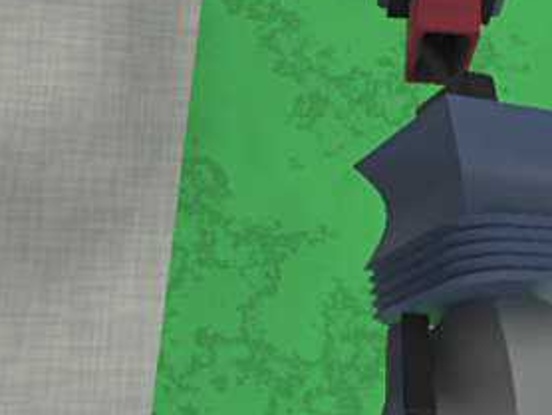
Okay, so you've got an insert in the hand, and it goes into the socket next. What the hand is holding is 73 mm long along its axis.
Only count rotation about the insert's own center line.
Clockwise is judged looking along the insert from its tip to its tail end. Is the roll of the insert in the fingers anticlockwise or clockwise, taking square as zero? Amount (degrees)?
Anticlockwise, 26°
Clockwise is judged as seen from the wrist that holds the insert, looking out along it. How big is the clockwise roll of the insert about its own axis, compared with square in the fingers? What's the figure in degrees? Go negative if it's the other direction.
26
